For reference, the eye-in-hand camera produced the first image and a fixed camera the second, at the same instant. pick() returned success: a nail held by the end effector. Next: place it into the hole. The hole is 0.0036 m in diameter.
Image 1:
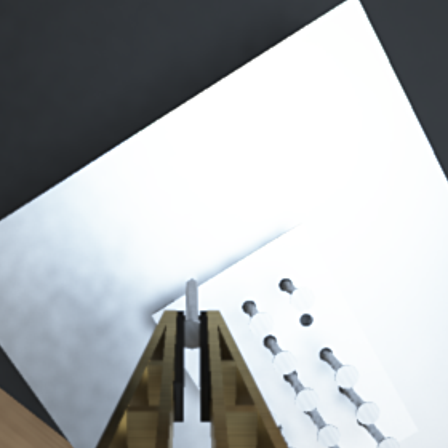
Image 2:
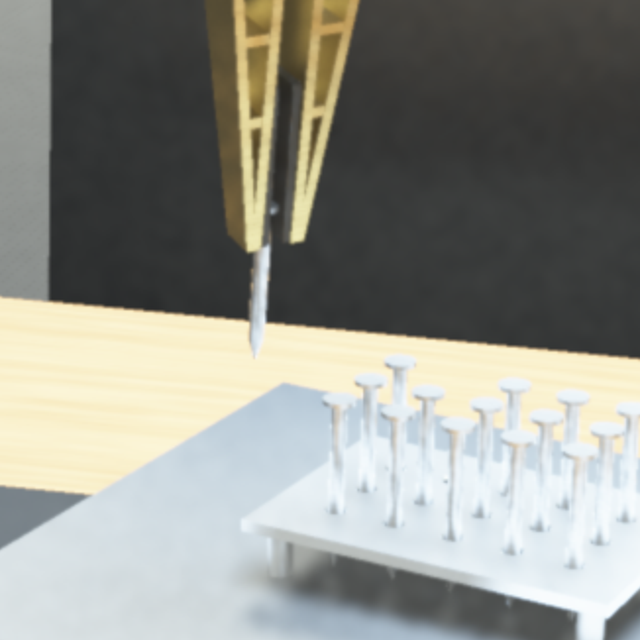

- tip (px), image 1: [192, 278]
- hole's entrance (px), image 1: [306, 320]
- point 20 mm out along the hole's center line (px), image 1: [322, 336]
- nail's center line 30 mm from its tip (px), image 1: [192, 326]
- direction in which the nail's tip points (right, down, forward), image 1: [0.00, -0.42, 0.91]
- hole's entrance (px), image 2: [451, 480]
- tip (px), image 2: [254, 358]
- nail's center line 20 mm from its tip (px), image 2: [260, 268]
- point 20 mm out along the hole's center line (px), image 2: [456, 385]
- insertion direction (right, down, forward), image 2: [-0.06, 0.97, 0.24]
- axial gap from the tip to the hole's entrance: 26 mm
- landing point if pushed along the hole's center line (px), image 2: [250, 482]
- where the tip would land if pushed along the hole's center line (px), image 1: [186, 264]

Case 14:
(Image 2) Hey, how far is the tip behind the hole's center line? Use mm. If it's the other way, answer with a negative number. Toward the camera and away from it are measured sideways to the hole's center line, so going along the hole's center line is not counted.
-4

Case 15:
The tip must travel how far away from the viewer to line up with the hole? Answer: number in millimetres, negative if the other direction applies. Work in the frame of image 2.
+4

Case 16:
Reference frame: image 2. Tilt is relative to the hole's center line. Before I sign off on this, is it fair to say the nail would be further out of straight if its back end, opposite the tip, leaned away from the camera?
No

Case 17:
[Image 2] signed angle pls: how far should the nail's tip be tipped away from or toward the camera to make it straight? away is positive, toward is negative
-11°

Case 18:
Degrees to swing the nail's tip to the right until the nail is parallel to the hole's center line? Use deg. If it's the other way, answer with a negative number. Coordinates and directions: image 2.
+2

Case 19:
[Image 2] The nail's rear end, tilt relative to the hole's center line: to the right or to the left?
right

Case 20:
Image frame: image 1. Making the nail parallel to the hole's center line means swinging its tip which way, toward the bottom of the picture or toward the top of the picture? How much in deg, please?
down, 11°

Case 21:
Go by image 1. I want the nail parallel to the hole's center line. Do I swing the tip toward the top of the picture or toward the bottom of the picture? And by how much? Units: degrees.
down, 11°
